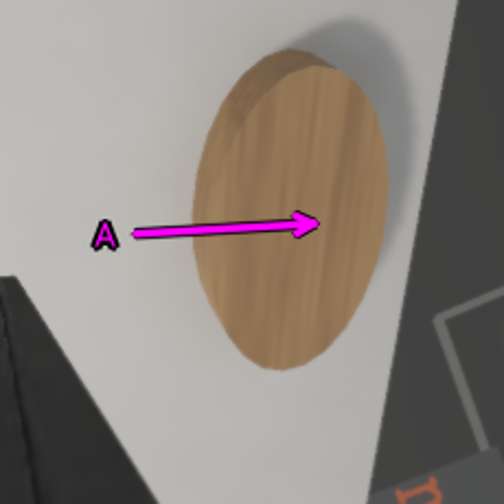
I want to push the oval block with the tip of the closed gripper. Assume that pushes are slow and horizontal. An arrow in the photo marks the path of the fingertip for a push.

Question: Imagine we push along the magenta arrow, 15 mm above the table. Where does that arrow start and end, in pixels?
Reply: From [136, 233] to [313, 223]

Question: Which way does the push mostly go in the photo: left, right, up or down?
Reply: right

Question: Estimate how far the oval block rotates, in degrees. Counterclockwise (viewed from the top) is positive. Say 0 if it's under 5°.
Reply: 0
